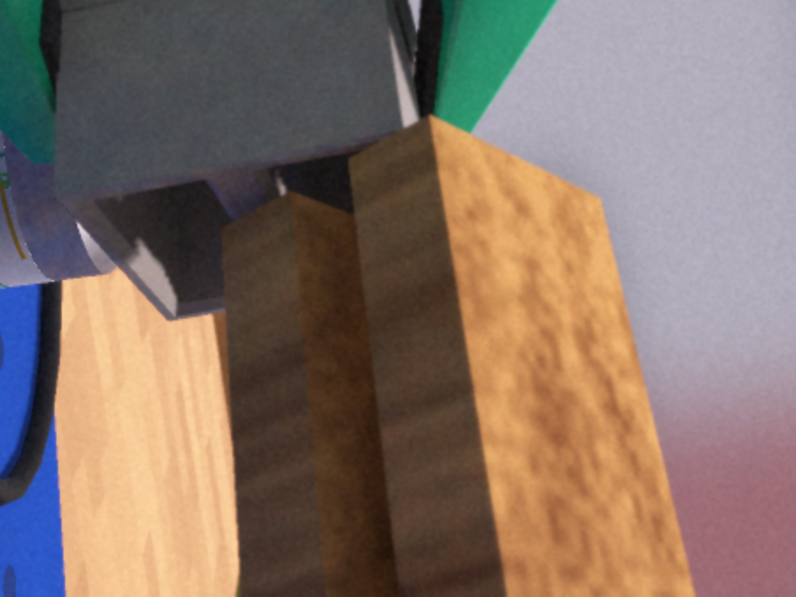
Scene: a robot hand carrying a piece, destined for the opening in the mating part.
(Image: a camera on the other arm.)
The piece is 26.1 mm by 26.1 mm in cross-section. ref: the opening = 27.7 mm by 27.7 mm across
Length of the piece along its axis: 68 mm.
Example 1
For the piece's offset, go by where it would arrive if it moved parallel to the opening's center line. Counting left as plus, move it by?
14.2 mm
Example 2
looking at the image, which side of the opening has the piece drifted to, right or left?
right
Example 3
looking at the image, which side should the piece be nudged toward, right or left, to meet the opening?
left
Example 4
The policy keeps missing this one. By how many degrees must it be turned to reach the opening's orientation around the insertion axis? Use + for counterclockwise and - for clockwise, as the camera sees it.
-32°
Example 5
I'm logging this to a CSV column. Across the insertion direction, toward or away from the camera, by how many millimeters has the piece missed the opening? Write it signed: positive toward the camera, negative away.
5.6
